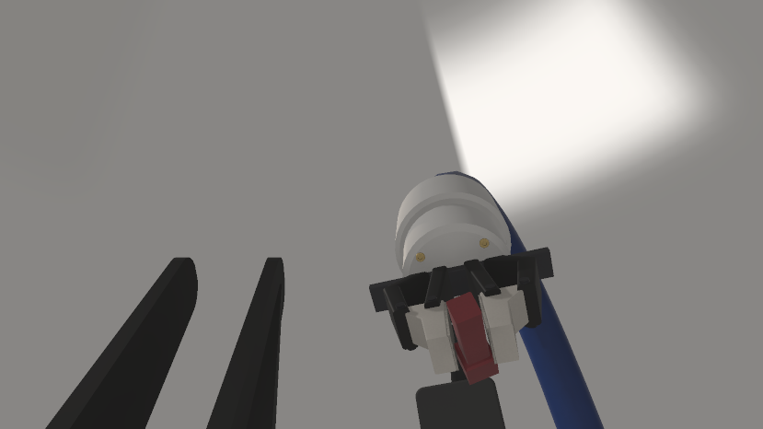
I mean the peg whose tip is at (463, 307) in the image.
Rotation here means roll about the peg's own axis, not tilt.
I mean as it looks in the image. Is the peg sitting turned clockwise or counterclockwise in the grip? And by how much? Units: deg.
Counterclockwise, 13 deg

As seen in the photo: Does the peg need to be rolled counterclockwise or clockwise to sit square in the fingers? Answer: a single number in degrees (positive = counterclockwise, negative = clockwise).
-13
